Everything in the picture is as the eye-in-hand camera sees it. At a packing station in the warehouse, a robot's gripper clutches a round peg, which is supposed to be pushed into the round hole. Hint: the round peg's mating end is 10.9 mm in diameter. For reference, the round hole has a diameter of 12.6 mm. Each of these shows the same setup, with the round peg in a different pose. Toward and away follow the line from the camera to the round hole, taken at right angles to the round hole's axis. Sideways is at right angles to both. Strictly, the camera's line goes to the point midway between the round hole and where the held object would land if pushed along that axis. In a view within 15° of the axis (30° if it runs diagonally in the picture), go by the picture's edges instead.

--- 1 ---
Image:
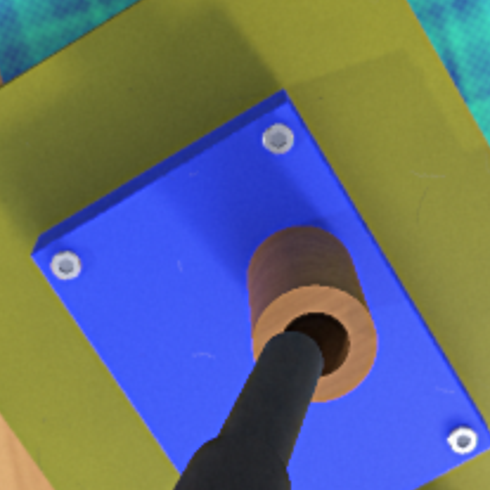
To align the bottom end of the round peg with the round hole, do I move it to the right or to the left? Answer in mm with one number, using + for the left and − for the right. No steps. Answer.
-4.3
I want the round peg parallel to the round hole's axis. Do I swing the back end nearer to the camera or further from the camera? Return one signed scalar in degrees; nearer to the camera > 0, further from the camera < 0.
-7
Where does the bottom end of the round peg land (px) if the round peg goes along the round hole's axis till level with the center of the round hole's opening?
(289, 341)

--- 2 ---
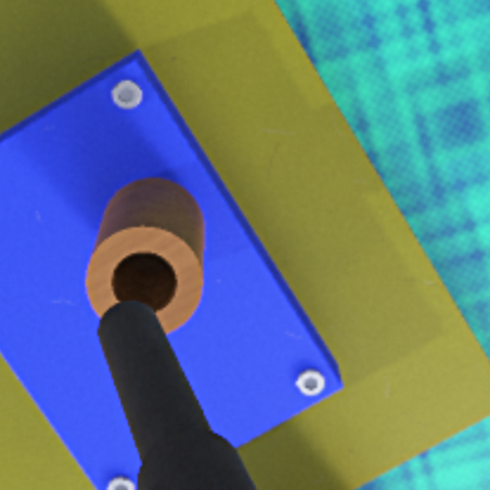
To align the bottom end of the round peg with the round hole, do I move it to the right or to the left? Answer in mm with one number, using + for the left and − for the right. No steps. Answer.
-1.6
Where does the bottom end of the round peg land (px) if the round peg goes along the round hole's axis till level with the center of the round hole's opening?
(136, 278)

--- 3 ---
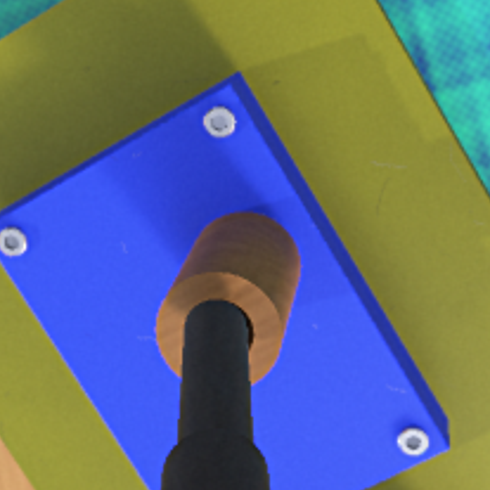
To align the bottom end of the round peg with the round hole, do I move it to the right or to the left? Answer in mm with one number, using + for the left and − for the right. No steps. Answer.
-0.9
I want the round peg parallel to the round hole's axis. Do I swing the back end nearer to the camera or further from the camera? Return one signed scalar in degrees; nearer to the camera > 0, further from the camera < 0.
-4
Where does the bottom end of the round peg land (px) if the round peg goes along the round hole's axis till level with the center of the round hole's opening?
(217, 320)

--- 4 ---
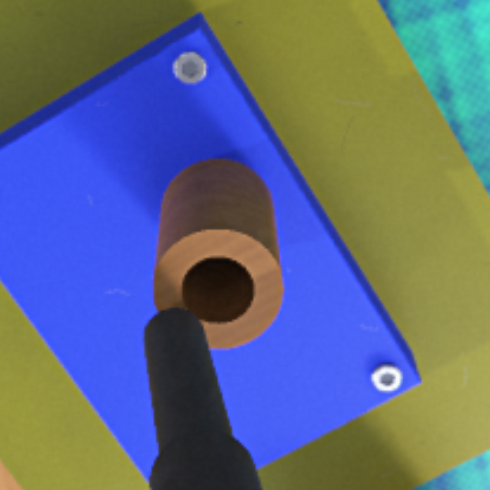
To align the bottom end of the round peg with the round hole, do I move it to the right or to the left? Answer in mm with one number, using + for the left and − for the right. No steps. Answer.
-7.4
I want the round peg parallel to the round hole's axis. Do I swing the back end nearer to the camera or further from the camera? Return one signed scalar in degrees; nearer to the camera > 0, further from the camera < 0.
-6
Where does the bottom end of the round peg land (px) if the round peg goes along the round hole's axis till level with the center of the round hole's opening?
(173, 333)

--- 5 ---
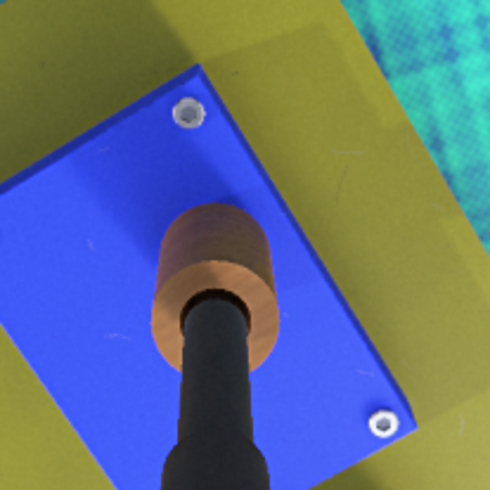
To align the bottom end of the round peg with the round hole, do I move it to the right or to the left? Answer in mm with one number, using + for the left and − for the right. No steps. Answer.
0.0
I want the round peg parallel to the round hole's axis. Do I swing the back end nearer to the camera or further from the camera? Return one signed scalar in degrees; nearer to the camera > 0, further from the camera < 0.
0
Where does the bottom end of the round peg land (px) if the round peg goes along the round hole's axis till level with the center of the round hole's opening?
(215, 322)
